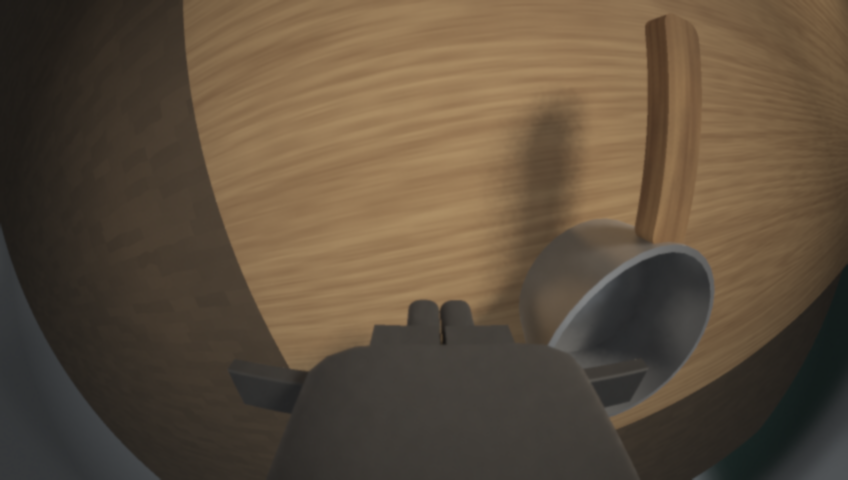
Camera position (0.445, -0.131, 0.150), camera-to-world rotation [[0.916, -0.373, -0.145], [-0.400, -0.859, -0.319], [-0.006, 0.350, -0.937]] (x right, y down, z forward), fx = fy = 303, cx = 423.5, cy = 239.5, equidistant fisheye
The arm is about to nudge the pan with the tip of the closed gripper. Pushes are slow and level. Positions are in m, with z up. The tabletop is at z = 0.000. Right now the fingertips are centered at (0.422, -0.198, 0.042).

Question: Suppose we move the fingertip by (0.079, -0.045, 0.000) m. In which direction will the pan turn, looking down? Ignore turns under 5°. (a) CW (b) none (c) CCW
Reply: b

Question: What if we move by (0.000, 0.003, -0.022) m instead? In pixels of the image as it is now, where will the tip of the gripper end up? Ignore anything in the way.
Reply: (435, 278)

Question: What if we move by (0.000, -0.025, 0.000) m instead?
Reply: (459, 349)

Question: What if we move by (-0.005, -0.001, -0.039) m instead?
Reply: (429, 273)
